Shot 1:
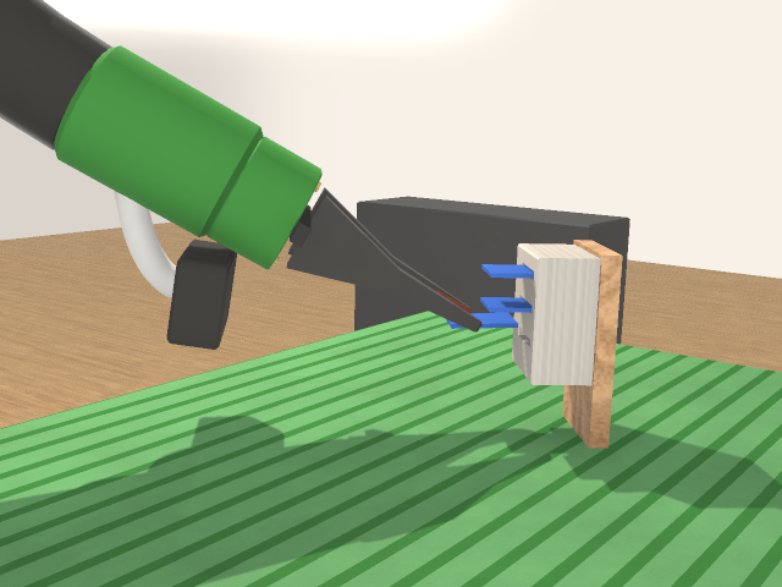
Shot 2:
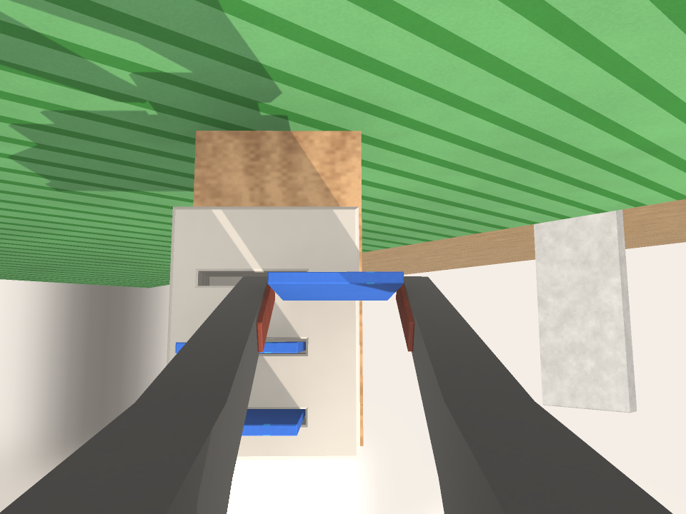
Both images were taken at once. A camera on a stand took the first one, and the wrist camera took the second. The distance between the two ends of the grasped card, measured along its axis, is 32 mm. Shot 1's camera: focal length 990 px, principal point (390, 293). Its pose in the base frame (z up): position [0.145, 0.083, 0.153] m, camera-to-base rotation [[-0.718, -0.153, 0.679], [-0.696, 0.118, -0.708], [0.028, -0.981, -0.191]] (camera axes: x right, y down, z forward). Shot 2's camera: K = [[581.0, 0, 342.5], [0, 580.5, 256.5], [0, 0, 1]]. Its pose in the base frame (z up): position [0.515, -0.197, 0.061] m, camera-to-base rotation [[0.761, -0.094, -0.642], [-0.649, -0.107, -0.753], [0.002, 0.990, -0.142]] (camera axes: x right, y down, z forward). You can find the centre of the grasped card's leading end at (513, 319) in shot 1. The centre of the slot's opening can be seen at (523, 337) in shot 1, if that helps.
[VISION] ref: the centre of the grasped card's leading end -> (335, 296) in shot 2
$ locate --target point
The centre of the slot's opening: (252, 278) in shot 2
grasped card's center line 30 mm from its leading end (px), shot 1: (452, 320)
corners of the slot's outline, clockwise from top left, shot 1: (518, 328), (530, 340), (529, 348), (518, 335)
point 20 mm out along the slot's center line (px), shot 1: (481, 337)
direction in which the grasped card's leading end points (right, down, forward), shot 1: [1.00, -0.01, 0.08]
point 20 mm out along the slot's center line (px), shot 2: (237, 267)
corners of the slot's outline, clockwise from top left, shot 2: (197, 270), (306, 270), (306, 285), (197, 285)
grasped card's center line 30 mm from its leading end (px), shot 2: (335, 279)
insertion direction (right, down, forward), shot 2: [-0.01, 0.14, 0.99]
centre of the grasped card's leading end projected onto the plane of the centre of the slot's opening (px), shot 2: (335, 296)
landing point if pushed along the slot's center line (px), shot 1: (515, 319)

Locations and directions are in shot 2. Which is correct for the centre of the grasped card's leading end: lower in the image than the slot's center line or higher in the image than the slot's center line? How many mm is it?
lower, 4 mm

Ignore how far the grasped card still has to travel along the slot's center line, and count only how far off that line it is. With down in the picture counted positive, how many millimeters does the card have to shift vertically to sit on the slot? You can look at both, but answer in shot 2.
-4 mm

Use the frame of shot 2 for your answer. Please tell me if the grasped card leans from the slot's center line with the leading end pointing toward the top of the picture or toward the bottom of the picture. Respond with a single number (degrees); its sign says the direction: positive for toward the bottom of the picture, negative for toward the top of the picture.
1.5

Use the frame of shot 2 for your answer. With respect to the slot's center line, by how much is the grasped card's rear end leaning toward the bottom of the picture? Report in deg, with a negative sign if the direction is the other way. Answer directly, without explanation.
-1.5

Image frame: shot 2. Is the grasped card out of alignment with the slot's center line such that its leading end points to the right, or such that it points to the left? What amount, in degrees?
left, 0.1 deg

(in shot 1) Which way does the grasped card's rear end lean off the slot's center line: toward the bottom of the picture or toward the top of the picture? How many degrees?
down, 1.4 deg
